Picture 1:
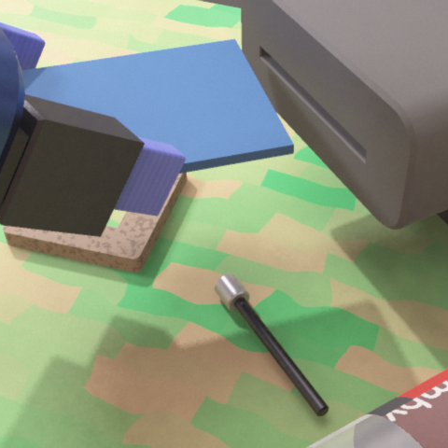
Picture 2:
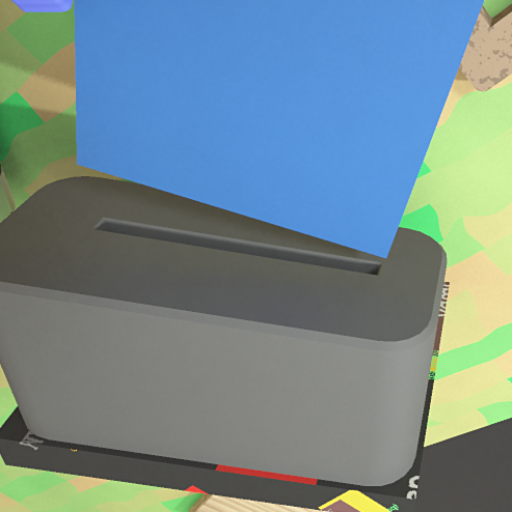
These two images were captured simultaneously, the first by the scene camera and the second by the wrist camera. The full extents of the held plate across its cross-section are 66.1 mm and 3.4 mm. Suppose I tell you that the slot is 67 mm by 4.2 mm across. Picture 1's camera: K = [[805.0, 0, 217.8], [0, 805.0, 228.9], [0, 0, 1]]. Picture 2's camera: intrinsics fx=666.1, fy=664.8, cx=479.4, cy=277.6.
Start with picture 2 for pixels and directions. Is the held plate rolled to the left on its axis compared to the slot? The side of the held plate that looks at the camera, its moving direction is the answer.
no

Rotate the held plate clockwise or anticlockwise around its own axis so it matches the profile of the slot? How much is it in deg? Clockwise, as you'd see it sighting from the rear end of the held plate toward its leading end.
clockwise, 2.7 degrees

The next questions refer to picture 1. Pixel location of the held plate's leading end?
(262, 91)

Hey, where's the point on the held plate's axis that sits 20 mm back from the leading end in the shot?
(202, 100)

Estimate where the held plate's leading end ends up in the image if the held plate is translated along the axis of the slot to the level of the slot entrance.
(303, 77)

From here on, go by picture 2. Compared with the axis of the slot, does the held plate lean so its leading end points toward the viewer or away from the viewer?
away

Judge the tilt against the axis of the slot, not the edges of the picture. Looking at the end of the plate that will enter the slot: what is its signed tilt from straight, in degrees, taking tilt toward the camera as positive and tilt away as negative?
-6.0°

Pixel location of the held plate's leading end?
(241, 209)

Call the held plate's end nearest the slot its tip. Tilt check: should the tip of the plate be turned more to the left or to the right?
right

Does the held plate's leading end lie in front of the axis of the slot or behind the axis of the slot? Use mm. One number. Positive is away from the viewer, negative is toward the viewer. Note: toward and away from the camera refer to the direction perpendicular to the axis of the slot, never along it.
-7.7

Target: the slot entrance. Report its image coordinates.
(240, 246)

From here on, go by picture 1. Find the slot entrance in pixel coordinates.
(308, 99)

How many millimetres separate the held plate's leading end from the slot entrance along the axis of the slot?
15.6 mm

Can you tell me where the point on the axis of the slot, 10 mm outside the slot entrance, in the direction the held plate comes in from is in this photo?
(282, 108)

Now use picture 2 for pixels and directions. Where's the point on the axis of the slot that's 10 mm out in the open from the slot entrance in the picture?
(237, 211)

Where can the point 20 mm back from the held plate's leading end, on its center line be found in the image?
(255, 133)

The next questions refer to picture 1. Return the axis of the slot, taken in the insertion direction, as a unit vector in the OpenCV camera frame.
[0.89, -0.34, 0.29]

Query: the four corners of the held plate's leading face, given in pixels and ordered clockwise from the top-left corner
(235, 38), (294, 144), (293, 153), (235, 47)

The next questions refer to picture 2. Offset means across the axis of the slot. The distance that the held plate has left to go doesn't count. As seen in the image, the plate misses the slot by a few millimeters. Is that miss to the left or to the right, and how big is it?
To the right, 0.9 mm

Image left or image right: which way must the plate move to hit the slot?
Image left

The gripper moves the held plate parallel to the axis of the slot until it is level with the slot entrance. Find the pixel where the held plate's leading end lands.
(245, 265)

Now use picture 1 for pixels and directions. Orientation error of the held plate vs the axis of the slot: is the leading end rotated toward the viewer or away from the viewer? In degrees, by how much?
toward, 8.5 degrees

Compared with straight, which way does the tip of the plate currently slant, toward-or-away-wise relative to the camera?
Toward the camera
